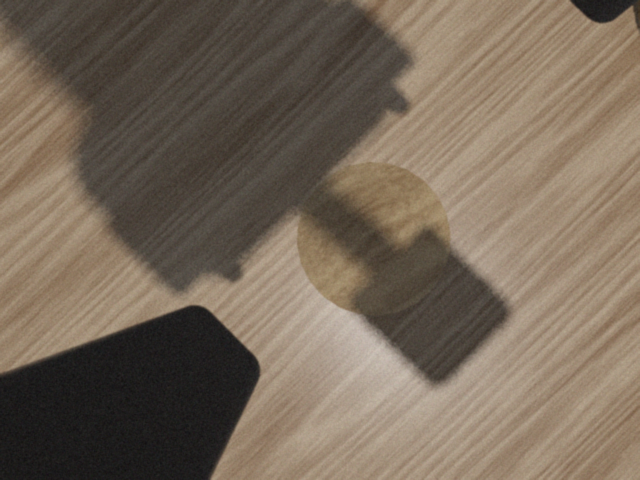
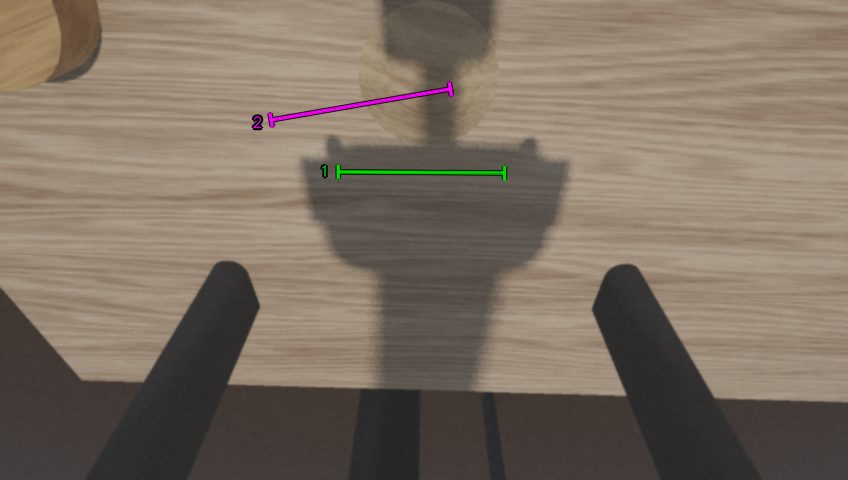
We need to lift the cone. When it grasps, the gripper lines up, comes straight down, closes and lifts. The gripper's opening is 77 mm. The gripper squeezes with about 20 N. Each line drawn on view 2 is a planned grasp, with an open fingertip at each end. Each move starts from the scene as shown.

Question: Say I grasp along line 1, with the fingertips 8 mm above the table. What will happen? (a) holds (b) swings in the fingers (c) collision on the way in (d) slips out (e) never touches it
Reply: e

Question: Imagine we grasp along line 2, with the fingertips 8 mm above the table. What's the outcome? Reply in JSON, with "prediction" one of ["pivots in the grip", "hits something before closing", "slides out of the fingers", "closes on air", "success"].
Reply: {"prediction": "hits something before closing"}

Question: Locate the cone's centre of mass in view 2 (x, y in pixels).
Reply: [428, 84]
